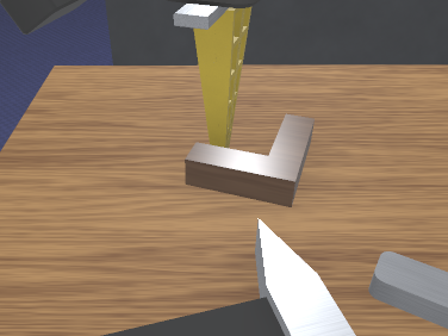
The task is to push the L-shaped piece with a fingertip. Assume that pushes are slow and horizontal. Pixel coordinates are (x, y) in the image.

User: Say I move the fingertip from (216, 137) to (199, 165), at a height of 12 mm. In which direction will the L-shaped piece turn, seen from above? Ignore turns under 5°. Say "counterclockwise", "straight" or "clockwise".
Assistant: counterclockwise

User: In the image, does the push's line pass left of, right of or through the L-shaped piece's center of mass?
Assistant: Left of it

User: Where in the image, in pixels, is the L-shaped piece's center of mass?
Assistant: (265, 161)
